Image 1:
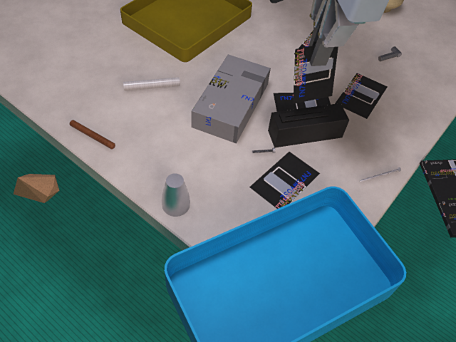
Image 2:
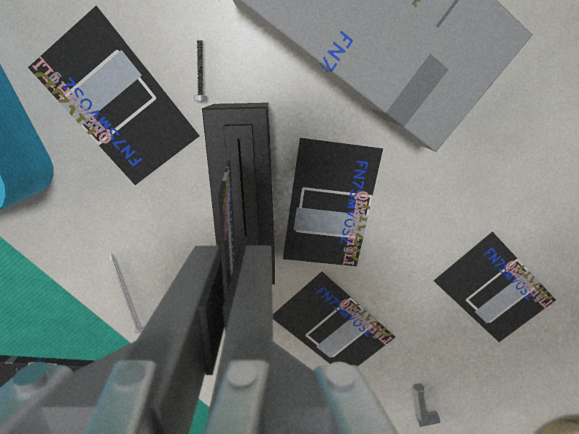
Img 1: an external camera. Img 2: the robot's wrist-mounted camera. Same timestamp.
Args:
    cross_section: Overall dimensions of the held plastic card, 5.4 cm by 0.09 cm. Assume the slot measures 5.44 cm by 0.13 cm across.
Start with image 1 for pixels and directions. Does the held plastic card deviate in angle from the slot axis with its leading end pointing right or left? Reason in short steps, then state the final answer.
Leading end at (312, 99)
50 mm back along its center line: (315, 69)
If it were straight, that would be at (320, 71)
The difference has a component of 6.1 px left
At about 0.81 px/mm, that's 6.1 / 0.81 = 7.5 mm
Its back end leans asin(7.5 / 50) = 9° that way, so its leading end points right
Answer: Right
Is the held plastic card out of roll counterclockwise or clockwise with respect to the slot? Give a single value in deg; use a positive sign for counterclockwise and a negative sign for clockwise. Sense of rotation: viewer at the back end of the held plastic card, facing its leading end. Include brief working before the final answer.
Across its leading end, its midline runs from (293, 103) to (331, 96)
Matched to the slot, that would run from (294, 103) to (330, 95)
So it's rolled about 1° clockwise
Answer: -1
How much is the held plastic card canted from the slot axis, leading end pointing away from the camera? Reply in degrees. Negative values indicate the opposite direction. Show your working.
If it were straight, the held plastic card would be seen about 47° from end-on
It's seen about 49° from end-on
Its back end leans 49 - 47 = 2° away from the camera, so its leading end points toward the camera
Answer: -2
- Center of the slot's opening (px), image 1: (304, 114)
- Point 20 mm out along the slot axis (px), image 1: (307, 104)
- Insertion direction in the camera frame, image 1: [-0.06, 0.59, 0.81]
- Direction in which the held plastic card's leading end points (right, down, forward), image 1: [0.07, 0.64, 0.76]
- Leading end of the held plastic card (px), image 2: (232, 218)
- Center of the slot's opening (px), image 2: (242, 190)
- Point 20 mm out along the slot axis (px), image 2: (238, 201)
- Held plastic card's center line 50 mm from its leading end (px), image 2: (230, 256)
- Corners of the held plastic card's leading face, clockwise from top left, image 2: (228, 163), (230, 162), (236, 270), (234, 270)
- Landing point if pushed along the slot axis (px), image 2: (238, 199)
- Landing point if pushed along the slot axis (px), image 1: (308, 115)
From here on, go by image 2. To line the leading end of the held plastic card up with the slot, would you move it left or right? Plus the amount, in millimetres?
Right, 0.6 mm
